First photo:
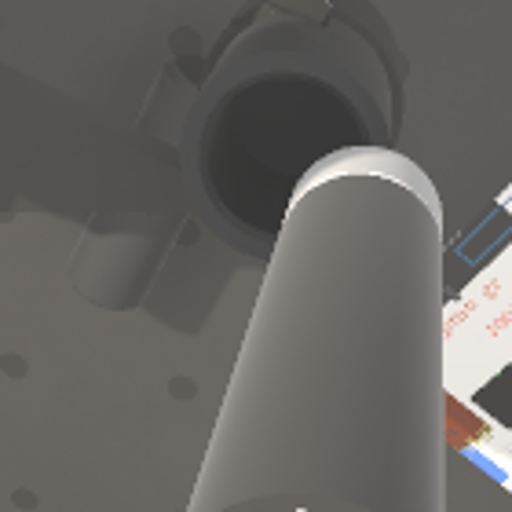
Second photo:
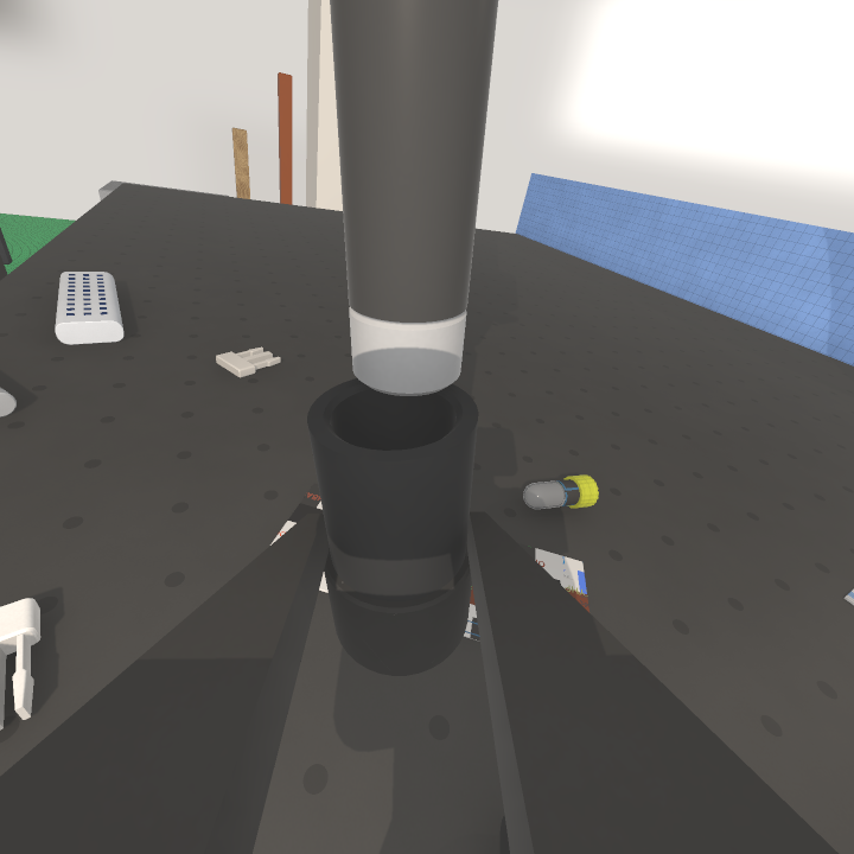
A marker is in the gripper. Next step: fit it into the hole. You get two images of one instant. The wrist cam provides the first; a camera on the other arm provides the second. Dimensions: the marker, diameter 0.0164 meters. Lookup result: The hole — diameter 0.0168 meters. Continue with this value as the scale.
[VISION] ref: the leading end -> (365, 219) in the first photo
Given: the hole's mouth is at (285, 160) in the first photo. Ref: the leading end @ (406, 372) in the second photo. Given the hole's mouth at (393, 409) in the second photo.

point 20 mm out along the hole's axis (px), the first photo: (269, 217)
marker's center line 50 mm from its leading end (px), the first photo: (330, 441)
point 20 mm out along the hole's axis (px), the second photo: (386, 248)
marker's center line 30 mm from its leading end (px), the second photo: (411, 133)
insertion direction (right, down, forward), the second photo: [0.00, 0.84, 0.55]
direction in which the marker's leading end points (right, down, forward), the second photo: [-0.03, 0.82, 0.57]
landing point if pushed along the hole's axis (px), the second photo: (406, 375)
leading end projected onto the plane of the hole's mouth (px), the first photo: (365, 218)
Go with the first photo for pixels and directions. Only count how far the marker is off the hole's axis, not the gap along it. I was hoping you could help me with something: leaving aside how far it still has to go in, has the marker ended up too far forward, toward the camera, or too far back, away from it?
back
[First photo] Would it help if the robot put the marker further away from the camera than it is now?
No
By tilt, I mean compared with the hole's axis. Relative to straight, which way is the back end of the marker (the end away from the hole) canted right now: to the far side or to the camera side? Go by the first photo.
Far side
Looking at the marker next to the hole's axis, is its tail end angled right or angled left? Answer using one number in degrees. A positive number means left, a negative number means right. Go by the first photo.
2
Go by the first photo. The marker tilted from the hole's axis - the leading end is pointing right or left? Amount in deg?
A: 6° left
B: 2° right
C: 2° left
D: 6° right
B
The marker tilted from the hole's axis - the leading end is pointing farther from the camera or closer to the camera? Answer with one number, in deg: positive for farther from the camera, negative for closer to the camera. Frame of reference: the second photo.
1
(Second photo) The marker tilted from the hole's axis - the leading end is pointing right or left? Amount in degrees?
left, 2°
